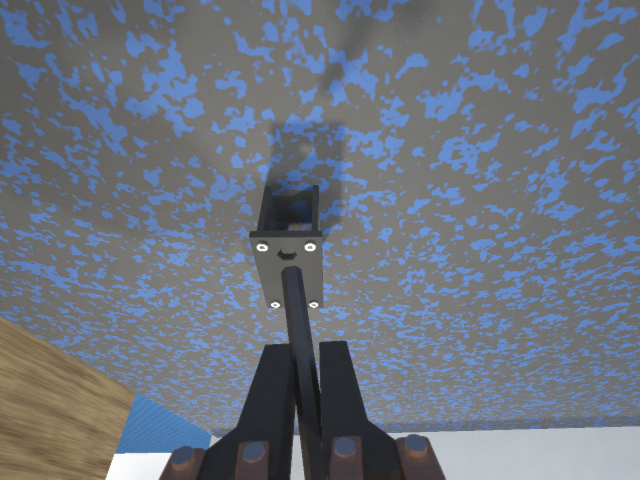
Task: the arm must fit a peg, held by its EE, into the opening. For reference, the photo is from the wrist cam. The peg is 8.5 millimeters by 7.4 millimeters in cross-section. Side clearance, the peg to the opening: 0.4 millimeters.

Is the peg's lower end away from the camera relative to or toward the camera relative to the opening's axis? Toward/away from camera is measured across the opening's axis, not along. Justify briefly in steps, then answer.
Tip at (291, 270), opening at (287, 254)
Gap along the axis ≈ 19.0 mm
Pushed straight in, it lands at (293, 236)
Its miss has a component of 19.1 px toward the camera
Scale that way ≈ 1.38 px/mm
Offset = 19.1 / 1.38 = 13.8 mm
So: Toward
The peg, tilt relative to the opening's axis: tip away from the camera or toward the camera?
Toward
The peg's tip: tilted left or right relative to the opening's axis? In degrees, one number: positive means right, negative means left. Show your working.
Tip at (291, 270)
50 mm back along its center line: (308, 401)
If it were straight, that would be at (280, 398)
The difference has a component of 29.3 px right
At about 3.07 px/mm, that's 29.3 / 3.07 = 9.5 mm
Its rear end leans asin(9.5 / 50) = 11° that way, so its tip points left
So: -11
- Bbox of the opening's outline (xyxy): [277, 249, 296, 259]
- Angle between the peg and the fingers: 43°
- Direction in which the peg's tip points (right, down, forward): [-0.16, -0.83, 0.53]
